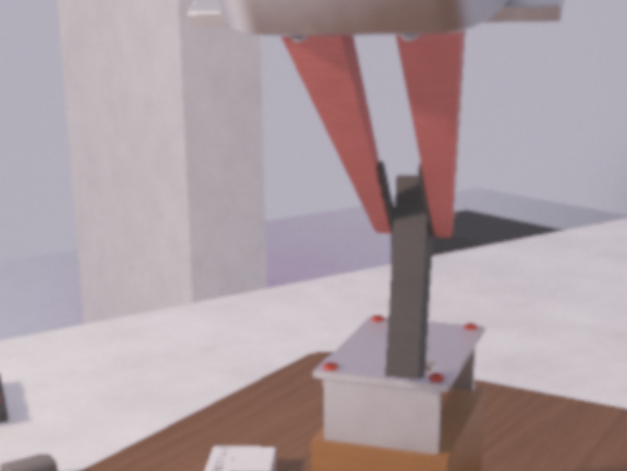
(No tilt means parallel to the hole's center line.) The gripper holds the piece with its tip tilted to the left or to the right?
The tip is tilted to the left.
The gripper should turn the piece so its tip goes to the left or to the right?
So the tip goes to the right.
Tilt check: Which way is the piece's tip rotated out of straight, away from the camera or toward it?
The tip is rotated 16° toward the camera.
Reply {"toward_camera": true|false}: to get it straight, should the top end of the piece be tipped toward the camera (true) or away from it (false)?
{"toward_camera": true}
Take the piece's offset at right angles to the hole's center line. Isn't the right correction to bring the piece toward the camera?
No
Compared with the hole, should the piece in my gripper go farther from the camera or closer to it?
It should go farther from the camera.
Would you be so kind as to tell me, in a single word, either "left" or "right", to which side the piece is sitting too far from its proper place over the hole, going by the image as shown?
left
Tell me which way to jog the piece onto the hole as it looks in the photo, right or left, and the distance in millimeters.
Right, 4.5 millimeters
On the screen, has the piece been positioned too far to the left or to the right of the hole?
It has been positioned too far to the left.
